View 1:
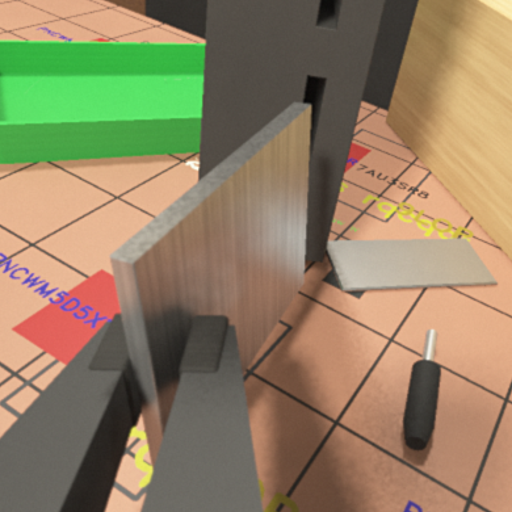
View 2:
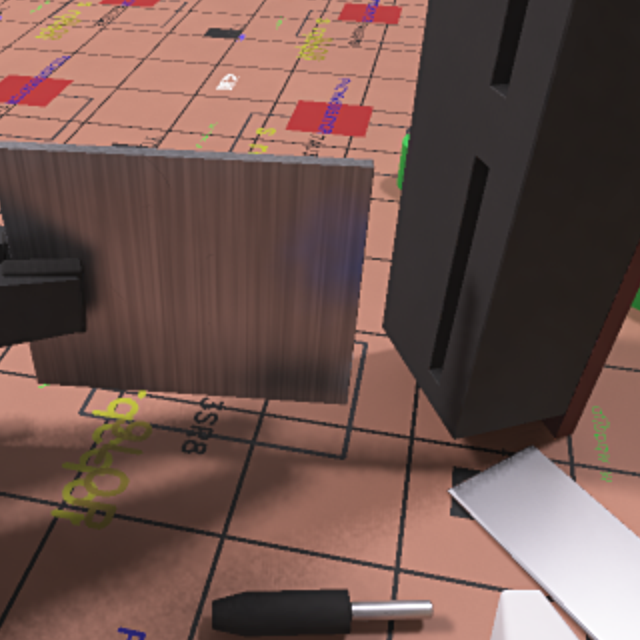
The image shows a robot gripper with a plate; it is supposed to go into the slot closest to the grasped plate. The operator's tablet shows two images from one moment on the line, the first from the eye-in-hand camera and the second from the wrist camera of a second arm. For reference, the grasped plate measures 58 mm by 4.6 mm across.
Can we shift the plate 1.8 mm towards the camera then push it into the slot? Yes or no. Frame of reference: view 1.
No. That move goes the wrong way. Tilt the plate's back end 21° right and 4° away from the camera, pivoting on its leading end. Turn it 8° clockwise, as seen from its back end. Shift the plate 1.8 mm away from the camera. Then guide it straight in.
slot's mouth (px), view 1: [300, 165]
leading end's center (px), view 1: [299, 201]
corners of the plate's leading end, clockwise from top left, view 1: [295, 101], [311, 104], [303, 283], [290, 279]
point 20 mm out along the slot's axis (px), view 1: [299, 199]
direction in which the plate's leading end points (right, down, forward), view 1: [0.37, -0.54, 0.76]
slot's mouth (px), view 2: [454, 283]
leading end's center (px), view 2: [359, 294]
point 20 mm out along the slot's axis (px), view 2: [373, 298]
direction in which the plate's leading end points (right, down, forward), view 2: [1.00, 0.07, -0.05]
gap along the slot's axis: 23.6 mm
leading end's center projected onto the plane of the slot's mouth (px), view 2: [456, 276]
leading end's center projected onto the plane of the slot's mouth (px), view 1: [301, 160]
